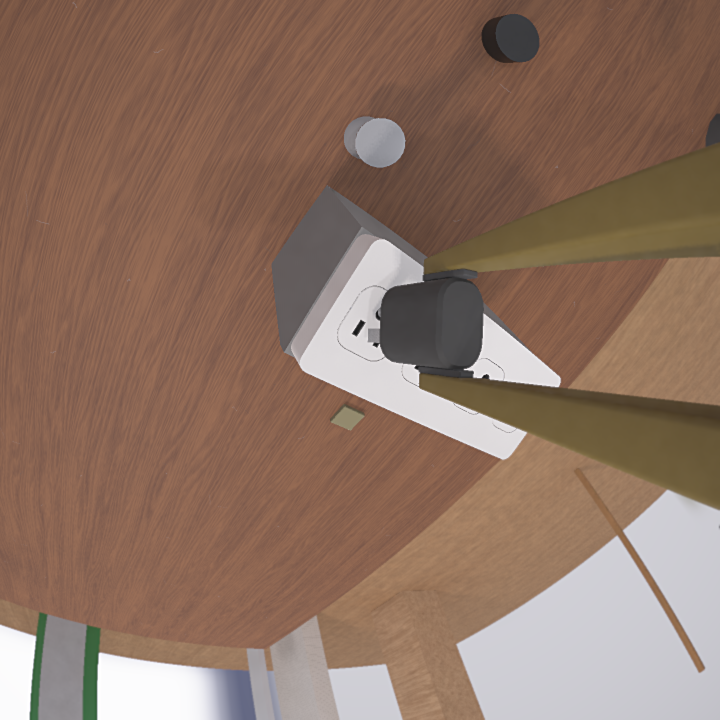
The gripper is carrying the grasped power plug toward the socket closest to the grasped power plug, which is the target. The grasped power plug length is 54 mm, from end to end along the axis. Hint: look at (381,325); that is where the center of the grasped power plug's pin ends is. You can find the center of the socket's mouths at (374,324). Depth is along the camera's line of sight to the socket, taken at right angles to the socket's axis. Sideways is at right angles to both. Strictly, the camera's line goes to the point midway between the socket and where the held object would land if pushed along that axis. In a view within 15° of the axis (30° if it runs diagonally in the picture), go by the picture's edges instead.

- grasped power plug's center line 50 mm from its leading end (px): (456,323)
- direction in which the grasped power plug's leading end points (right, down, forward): [-0.51, -0.06, 0.86]
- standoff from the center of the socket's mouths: 3.8 mm
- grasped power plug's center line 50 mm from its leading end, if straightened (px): (436,369)
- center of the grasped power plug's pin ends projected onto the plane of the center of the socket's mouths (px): (377,322)

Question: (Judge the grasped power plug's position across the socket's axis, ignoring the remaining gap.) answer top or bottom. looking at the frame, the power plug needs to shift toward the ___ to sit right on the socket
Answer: bottom

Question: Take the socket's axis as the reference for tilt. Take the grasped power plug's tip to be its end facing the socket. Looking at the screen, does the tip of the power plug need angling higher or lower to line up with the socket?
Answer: Higher

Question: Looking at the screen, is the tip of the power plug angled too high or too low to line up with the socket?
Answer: Too low

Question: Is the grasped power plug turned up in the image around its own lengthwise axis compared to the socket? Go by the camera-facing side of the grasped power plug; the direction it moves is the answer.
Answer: no

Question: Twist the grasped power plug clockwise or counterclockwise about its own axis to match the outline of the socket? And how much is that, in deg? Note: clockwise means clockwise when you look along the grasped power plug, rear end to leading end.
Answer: clockwise, 23°
